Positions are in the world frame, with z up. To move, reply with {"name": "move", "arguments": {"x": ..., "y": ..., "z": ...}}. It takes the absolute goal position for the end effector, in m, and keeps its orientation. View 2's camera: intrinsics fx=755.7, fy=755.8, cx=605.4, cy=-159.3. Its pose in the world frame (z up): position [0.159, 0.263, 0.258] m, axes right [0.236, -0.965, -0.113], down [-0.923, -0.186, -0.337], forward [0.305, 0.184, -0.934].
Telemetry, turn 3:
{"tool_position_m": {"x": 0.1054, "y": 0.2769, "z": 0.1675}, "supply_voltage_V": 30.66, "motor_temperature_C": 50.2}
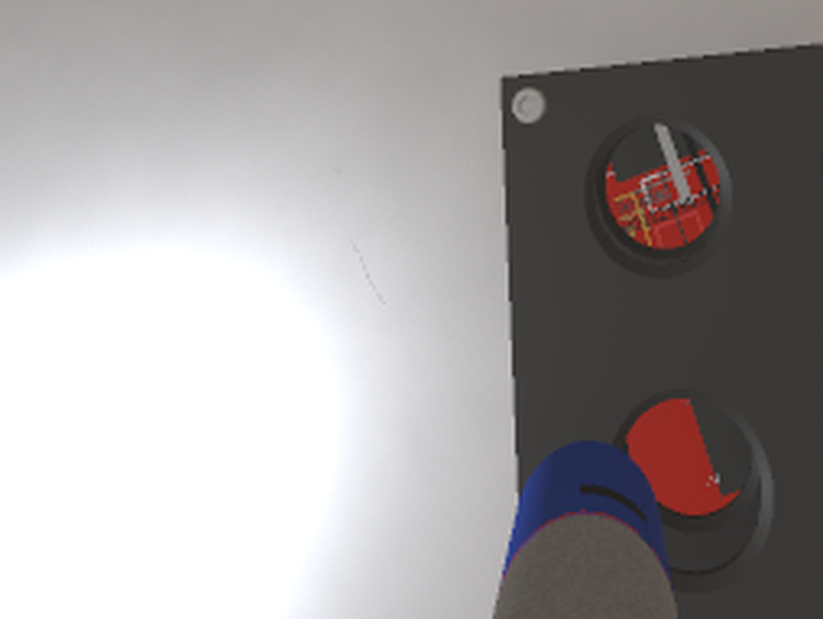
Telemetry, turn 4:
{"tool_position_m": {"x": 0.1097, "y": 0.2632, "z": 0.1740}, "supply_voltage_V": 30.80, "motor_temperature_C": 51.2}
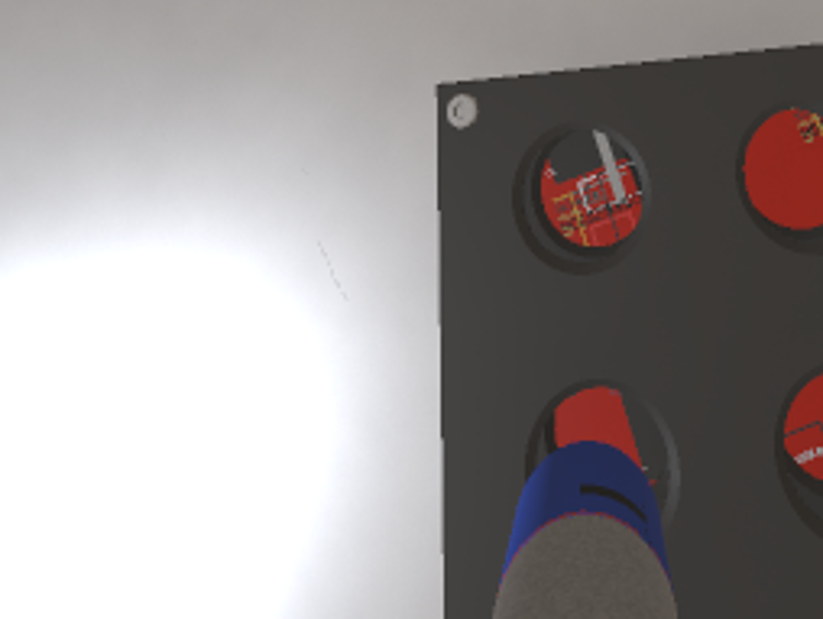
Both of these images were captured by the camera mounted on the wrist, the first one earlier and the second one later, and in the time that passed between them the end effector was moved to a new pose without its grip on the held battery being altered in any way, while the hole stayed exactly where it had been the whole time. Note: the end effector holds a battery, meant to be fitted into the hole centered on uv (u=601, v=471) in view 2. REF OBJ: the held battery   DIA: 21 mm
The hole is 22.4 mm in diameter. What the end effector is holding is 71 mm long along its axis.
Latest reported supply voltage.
30.80 V

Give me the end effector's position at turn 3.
{"x": 0.1054, "y": 0.2769, "z": 0.1675}

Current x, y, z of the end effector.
{"x": 0.1097, "y": 0.2632, "z": 0.1740}

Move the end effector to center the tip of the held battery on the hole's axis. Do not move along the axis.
{"name": "move", "arguments": {"x": 0.1107, "y": 0.2634, "z": 0.1740}}
